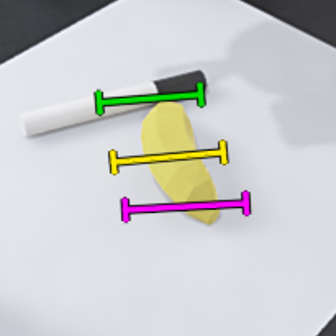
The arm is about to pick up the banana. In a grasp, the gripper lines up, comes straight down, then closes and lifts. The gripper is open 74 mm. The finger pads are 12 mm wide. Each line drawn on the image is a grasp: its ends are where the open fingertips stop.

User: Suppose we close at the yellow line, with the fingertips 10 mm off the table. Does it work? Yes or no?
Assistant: Yes
